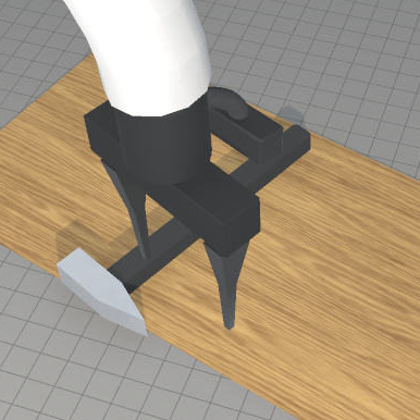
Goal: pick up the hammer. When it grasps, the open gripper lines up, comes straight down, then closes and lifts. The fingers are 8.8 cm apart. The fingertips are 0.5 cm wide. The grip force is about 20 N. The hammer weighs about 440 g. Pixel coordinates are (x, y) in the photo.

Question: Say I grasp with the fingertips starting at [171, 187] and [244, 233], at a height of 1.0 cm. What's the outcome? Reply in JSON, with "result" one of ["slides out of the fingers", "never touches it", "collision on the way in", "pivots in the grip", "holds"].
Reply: {"result": "pivots in the grip"}
